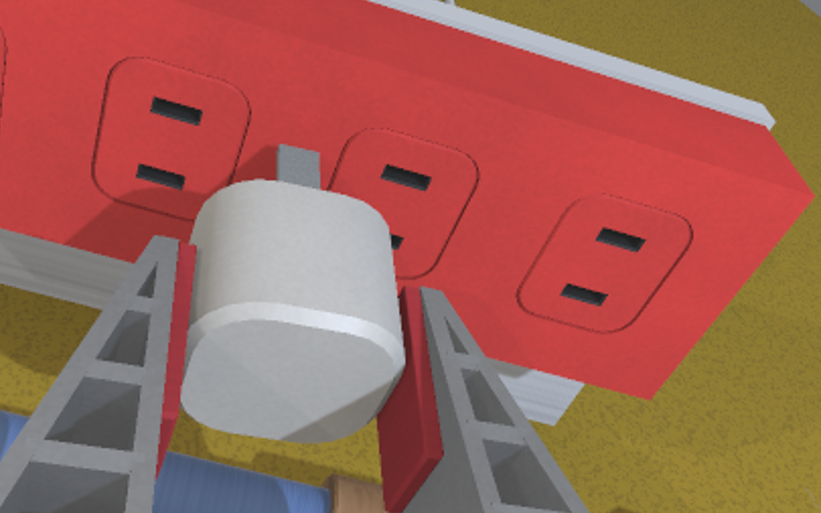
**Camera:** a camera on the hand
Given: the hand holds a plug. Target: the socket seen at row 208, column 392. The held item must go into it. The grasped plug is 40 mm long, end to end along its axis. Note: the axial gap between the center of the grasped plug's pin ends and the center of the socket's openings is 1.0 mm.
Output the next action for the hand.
Tilt the plug's rear end 5° left and 6° to the near side, pivoting on its tip. Shift the plug 17.1 mm right and 5.0 mm to the far side. Then slide it straight in.
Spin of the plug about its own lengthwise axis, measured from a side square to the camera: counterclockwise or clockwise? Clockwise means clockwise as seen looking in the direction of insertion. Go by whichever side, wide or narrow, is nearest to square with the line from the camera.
clockwise
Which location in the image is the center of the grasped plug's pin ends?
(286, 180)
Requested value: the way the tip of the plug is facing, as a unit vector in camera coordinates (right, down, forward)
[-0.02, -0.68, 0.73]
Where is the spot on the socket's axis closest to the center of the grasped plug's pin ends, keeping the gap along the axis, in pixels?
(392, 212)
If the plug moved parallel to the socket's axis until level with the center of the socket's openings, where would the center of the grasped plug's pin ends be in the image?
(287, 176)
